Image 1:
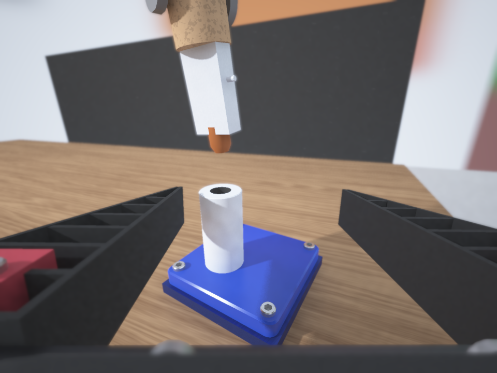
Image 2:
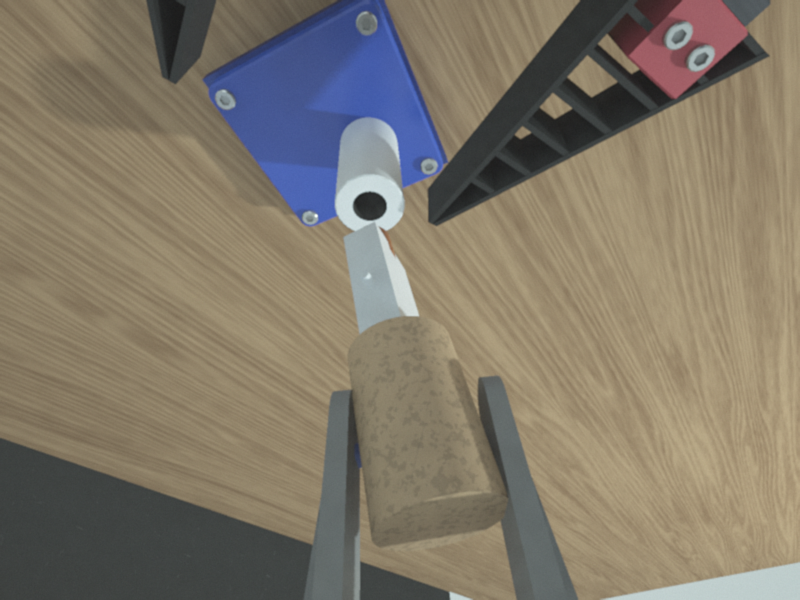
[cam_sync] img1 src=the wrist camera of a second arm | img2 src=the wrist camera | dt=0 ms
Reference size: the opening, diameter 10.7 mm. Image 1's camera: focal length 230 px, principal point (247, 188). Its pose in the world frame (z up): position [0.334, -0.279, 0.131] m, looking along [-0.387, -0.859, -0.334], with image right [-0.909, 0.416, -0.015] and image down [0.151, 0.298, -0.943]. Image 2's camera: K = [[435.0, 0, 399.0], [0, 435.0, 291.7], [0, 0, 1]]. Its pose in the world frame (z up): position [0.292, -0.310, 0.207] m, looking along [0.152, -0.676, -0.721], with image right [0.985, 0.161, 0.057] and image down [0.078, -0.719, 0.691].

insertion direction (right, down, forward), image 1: [0.01, 0.94, 0.33]
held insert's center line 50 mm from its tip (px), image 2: (409, 390)
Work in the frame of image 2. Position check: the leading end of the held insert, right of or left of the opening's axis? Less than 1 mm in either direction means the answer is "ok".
ok
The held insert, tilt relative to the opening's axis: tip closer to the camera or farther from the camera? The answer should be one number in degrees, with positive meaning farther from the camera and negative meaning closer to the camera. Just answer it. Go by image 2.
1
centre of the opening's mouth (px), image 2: (369, 206)
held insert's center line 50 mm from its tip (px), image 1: (199, 18)
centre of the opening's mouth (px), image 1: (220, 190)
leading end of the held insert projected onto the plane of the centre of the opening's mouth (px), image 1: (224, 192)
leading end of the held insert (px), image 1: (222, 151)
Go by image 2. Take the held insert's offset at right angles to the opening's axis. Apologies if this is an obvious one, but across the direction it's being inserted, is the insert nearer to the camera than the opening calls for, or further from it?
nearer
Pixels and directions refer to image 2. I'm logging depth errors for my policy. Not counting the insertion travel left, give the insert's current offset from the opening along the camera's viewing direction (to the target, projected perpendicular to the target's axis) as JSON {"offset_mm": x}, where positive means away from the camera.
{"offset_mm": -4.2}
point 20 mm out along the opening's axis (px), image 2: (370, 246)
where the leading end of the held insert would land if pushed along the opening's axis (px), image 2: (370, 194)
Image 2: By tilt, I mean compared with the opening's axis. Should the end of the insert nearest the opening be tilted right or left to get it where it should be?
right
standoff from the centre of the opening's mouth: 20.1 mm
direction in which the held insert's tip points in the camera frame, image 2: [-0.19, -0.67, 0.71]
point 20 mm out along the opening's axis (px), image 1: (218, 150)
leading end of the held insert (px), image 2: (370, 234)
